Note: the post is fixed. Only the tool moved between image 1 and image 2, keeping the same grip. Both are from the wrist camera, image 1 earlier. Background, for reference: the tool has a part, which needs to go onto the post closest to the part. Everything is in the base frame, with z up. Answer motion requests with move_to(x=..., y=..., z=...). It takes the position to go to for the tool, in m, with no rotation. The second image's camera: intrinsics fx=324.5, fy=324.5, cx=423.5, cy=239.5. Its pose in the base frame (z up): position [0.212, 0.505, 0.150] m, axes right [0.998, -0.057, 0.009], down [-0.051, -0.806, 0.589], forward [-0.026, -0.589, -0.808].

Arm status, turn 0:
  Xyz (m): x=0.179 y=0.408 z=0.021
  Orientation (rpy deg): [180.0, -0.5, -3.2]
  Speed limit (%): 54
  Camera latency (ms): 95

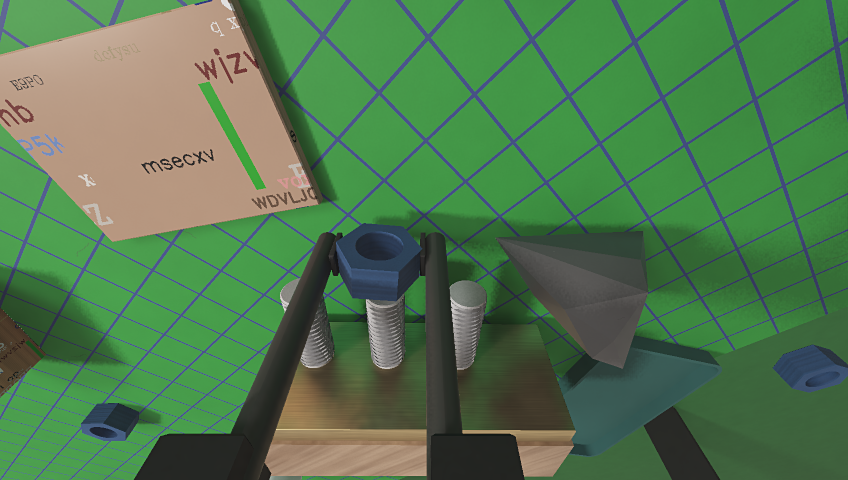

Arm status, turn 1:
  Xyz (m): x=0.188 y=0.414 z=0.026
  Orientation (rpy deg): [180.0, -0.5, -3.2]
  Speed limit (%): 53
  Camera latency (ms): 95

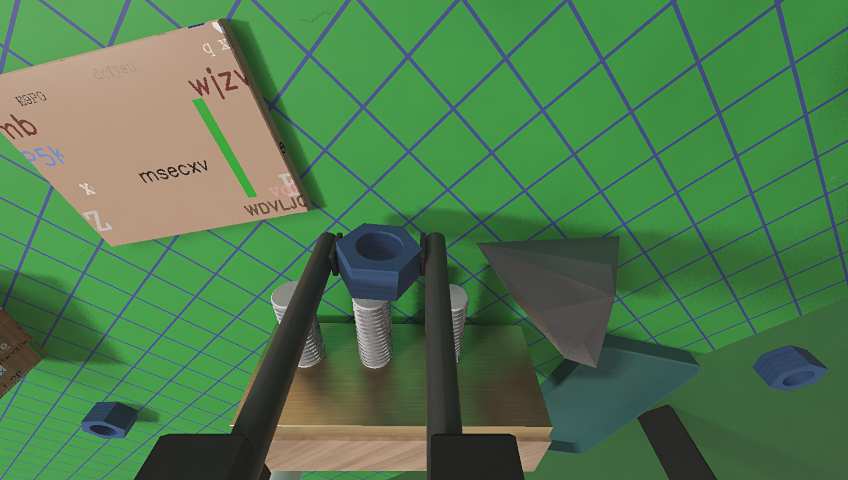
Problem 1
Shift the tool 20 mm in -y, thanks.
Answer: move_to(x=0.188, y=0.394, z=0.026)
